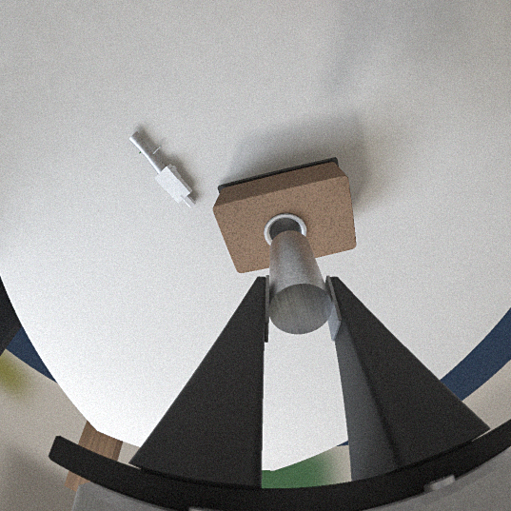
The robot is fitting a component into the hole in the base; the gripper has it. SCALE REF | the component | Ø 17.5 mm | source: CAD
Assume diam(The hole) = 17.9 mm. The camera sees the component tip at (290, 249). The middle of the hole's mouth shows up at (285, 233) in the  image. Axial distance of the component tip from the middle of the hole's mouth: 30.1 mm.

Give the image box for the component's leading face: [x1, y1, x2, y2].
[269, 230, 310, 267]

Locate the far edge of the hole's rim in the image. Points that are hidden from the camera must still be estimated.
(287, 247)

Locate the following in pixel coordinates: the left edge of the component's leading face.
(269, 252)

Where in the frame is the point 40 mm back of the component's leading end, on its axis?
(299, 302)

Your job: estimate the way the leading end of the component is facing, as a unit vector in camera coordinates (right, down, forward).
[0.00, -0.24, 0.97]

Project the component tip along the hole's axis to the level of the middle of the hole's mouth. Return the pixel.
(286, 218)

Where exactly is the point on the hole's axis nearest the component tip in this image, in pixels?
(289, 266)

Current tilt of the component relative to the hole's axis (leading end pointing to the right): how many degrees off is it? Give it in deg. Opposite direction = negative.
-1

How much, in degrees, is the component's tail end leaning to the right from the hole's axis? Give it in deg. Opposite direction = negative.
1

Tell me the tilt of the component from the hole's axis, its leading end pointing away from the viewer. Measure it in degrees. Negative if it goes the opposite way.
11

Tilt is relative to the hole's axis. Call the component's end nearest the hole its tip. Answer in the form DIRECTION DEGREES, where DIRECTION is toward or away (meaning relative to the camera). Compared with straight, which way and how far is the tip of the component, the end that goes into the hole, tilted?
away 11

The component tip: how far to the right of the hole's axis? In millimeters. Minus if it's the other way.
1

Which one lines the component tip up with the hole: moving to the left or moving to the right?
left

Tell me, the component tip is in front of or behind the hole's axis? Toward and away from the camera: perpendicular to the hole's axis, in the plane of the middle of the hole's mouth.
in front

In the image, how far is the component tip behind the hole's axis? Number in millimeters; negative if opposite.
-9

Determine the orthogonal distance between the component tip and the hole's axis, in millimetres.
9 mm
